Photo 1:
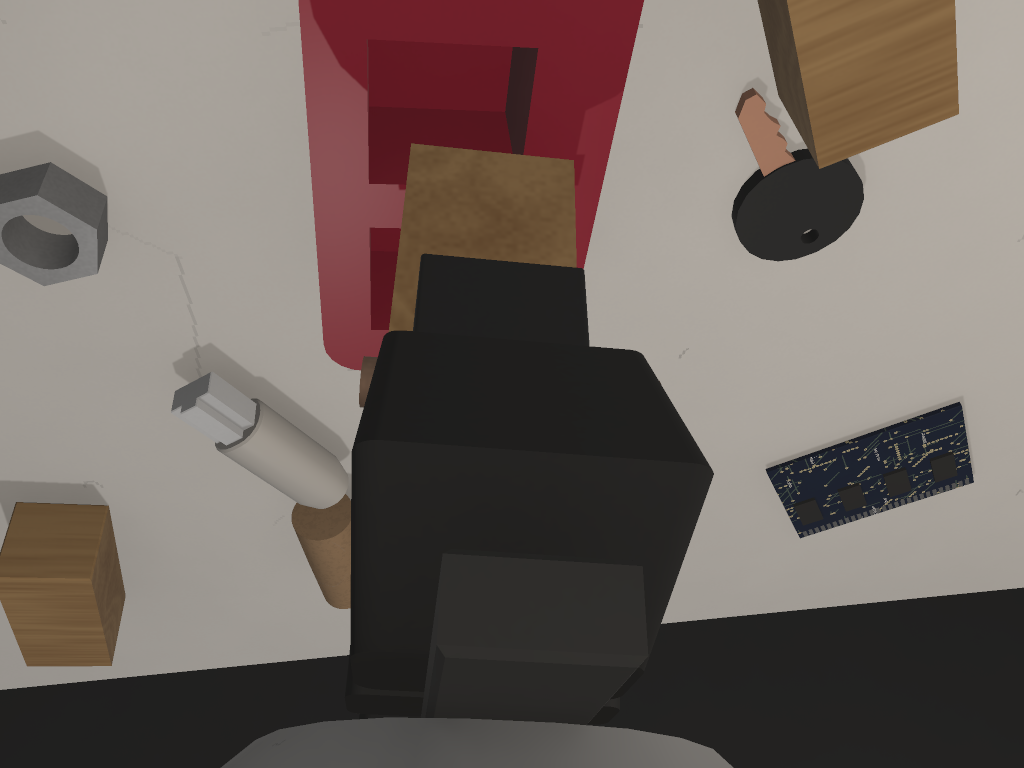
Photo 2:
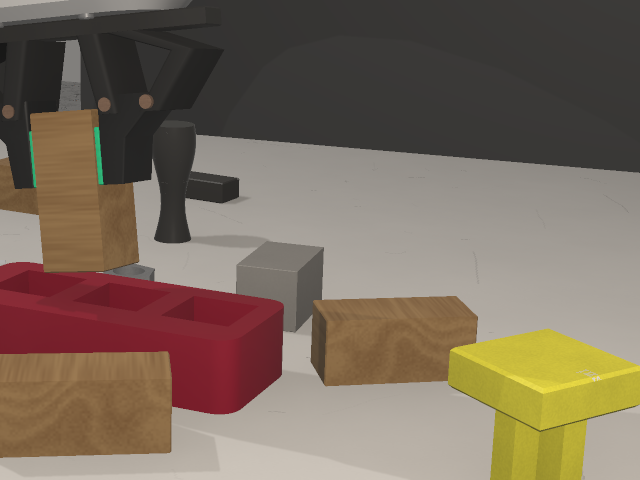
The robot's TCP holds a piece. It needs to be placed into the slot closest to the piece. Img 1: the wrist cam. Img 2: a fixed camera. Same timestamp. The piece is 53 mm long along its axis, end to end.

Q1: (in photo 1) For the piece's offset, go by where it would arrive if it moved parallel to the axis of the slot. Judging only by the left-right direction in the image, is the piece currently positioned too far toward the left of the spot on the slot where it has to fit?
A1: No
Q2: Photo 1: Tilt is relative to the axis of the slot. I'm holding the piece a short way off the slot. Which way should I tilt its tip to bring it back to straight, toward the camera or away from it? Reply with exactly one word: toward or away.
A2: away
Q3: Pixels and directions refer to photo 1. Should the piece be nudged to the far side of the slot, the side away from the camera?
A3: No
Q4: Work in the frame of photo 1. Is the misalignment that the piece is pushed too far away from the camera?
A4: Yes
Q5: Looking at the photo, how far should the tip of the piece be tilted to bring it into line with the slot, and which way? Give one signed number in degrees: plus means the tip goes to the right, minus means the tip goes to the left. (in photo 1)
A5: -8°
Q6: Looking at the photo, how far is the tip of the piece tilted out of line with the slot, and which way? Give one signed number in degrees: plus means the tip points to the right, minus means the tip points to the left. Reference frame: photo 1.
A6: 8°
